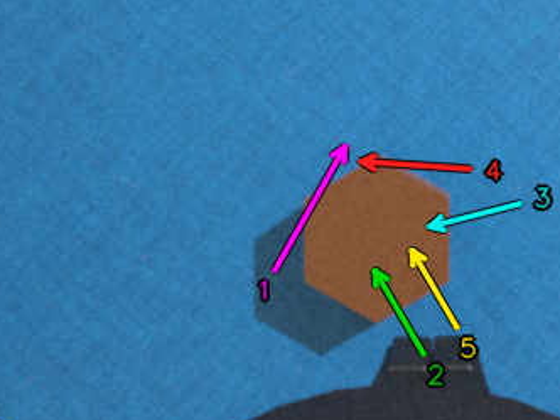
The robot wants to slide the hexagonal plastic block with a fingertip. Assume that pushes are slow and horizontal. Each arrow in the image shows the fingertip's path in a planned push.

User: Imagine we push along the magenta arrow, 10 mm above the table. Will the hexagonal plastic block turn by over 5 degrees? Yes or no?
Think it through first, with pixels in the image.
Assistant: The push goes from (274, 270) to (345, 146).
In the image, it goes mostly up.
The center of mass is at (380, 235).
The push's line passes left of the center of mass.
Pushing up, left of the center of mass, turns it clockwise.
Answer: Yes
